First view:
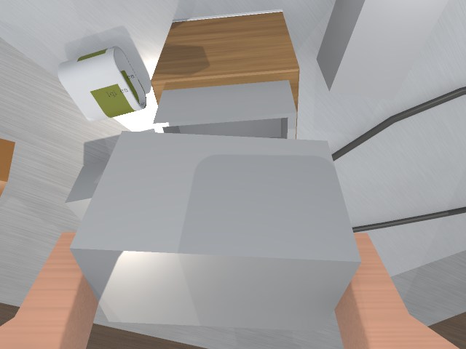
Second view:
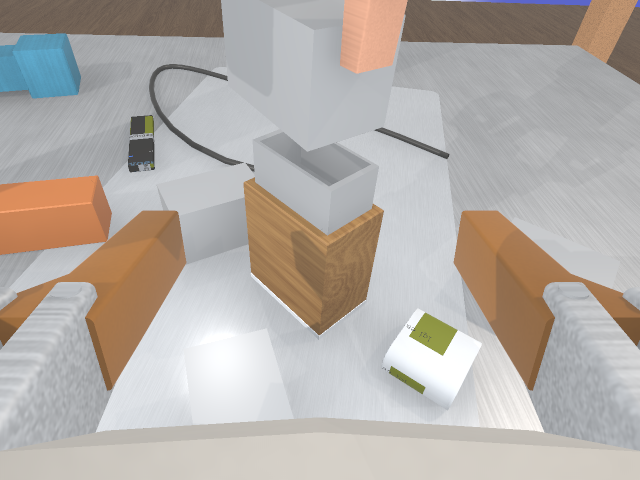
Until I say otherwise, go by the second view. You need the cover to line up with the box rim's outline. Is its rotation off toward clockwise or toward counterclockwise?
It's off toward clockwise.
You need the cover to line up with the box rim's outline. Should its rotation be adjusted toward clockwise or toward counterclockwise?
It should be adjusted toward counterclockwise.
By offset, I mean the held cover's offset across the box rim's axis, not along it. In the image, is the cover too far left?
Yes
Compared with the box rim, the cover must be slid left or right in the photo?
Right
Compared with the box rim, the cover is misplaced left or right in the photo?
Left
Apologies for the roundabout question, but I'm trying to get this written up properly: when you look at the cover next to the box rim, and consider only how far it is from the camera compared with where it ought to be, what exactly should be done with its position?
Move it farther from the camera
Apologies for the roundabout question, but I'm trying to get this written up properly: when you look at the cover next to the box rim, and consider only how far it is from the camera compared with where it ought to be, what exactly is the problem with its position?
It's too close to the camera
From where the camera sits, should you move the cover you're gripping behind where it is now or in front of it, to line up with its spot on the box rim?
Behind
